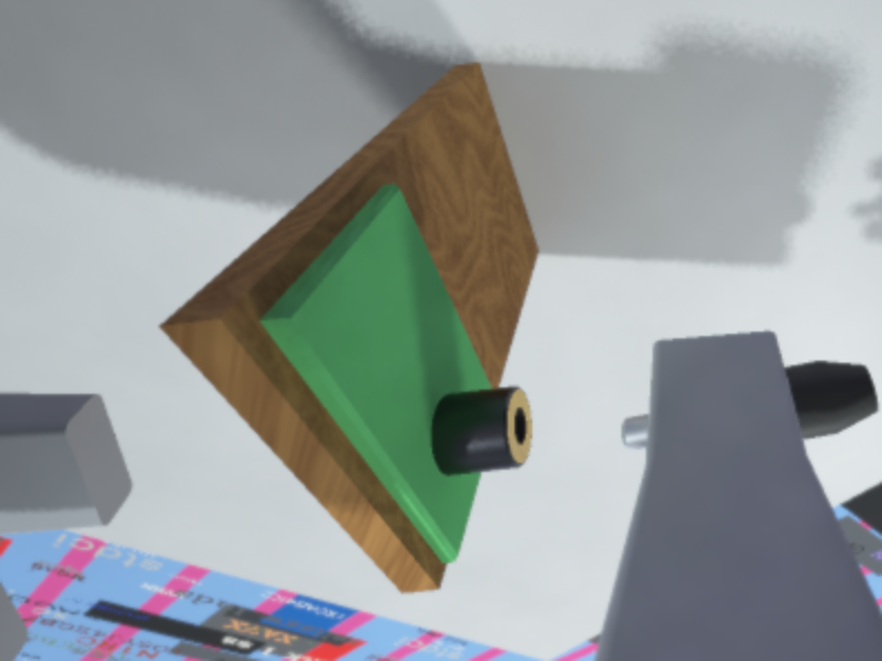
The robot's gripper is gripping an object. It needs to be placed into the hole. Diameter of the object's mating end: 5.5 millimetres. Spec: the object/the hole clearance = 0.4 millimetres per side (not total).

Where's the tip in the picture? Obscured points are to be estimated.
[624, 435]
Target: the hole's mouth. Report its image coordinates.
[520, 425]
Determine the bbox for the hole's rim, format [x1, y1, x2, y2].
[513, 406, 526, 444]
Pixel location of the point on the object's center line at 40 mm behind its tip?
[858, 390]
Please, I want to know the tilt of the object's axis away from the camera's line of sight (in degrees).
76°
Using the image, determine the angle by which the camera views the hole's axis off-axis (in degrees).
71°
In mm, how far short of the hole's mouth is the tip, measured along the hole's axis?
17 mm
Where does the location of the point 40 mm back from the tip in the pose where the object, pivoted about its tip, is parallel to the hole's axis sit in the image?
[857, 408]
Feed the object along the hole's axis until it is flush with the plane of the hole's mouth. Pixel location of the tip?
[525, 446]
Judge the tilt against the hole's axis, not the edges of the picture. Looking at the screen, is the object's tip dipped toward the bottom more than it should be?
Yes
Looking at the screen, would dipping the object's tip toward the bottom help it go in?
No
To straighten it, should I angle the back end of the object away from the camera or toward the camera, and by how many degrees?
Away from the camera, 5 degrees
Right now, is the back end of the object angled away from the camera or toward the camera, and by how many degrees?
Toward the camera, 5 degrees
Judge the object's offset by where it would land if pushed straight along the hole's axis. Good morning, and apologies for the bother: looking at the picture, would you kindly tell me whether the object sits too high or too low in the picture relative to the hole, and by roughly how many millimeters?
Too low, by 3 mm
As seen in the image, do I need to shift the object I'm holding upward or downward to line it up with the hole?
upward
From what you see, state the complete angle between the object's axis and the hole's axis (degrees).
7°
